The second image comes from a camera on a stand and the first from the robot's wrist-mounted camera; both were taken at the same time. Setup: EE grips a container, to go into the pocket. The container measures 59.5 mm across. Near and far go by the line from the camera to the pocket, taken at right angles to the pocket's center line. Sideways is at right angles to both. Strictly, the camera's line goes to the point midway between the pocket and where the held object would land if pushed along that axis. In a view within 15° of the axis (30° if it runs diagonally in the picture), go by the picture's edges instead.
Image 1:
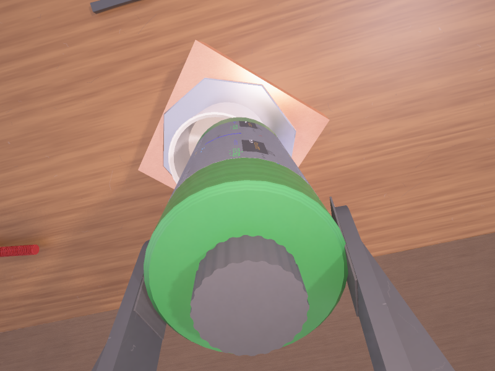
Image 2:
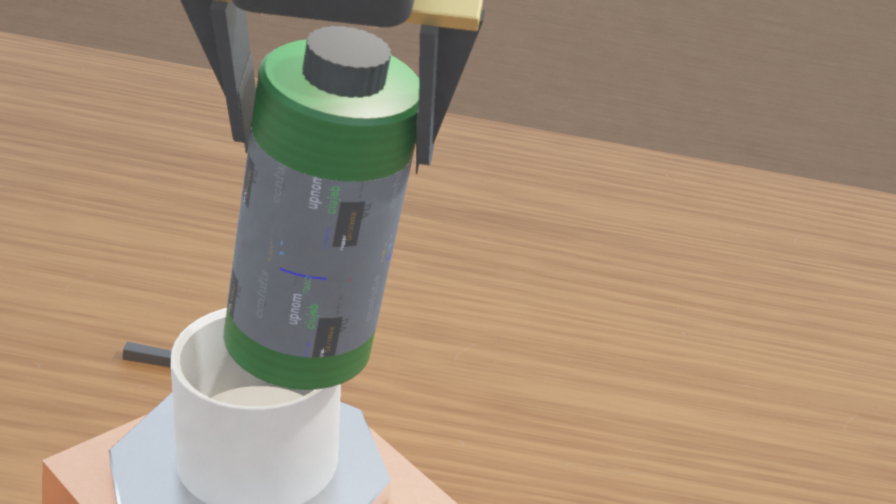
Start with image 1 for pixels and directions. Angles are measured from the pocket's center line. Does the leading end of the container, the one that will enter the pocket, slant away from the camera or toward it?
away

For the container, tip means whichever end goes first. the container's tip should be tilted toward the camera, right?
yes

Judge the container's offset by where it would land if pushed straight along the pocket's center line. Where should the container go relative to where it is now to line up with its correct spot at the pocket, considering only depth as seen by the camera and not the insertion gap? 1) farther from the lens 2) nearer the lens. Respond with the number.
1

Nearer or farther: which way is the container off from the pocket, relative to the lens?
Nearer

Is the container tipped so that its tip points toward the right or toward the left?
Its tip points toward the left.

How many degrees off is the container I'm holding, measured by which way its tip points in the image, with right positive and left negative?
-6°
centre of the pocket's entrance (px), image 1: [216, 162]
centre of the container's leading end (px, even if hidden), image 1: [239, 162]
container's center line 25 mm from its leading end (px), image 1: [240, 174]
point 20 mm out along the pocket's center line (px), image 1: [211, 172]
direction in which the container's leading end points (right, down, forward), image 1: [-0.04, -0.34, 0.94]
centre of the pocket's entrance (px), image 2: [256, 353]
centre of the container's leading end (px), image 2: [297, 343]
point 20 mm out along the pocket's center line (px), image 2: [256, 314]
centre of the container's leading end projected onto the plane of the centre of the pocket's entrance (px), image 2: [296, 360]
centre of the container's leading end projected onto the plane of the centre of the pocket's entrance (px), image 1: [240, 159]

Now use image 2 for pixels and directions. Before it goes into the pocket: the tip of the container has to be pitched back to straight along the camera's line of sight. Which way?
Toward the lens

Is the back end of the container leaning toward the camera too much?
Yes

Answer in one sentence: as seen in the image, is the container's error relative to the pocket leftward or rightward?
Its error is rightward.

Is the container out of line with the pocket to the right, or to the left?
right
